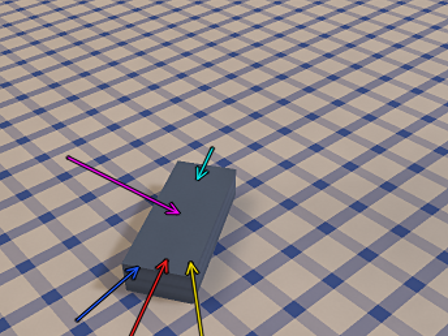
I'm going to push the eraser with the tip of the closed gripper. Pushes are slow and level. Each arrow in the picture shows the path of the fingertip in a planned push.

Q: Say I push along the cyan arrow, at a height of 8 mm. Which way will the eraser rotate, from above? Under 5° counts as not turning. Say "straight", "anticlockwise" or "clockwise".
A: straight
